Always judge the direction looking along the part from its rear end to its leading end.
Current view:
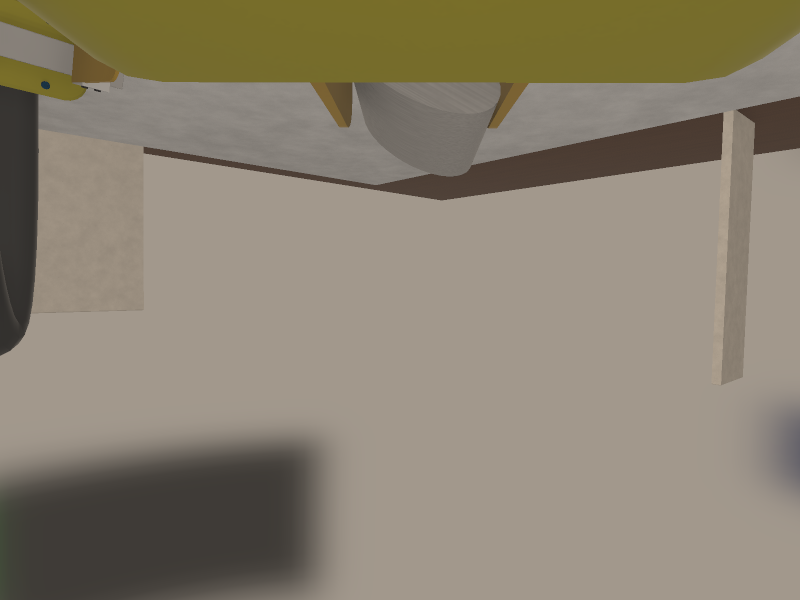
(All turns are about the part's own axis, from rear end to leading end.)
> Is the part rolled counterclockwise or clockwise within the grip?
Clockwise
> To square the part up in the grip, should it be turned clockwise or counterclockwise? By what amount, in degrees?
Counterclockwise, 29.4°
